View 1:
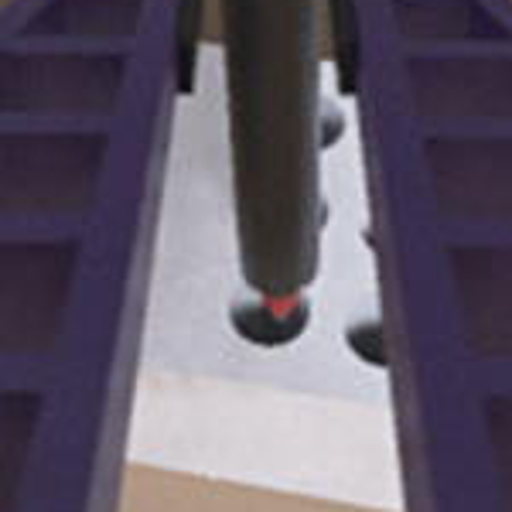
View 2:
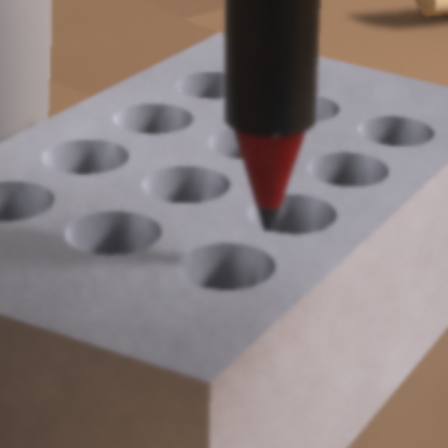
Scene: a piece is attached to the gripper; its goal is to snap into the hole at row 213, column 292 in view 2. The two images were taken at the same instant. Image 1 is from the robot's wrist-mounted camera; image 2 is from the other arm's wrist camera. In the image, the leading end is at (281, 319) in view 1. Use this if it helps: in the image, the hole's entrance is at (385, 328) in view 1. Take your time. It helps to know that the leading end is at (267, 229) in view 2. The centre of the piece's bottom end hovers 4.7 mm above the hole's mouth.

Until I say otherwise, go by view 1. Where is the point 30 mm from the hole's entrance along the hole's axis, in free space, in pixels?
(399, 198)

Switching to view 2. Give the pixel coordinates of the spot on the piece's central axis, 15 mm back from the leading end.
(270, 108)

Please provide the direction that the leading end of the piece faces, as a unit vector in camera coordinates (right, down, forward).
[-0.09, 0.91, 0.41]

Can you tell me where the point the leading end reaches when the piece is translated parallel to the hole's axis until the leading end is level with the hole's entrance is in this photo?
(266, 266)

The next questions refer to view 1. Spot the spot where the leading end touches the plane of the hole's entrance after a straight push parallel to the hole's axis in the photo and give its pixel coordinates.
(281, 337)

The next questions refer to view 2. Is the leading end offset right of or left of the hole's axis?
Left

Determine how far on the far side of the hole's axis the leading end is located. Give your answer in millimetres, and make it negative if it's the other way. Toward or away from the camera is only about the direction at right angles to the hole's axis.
-13.3

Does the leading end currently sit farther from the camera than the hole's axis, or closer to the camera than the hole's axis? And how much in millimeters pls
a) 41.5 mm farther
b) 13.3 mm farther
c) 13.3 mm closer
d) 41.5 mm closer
c
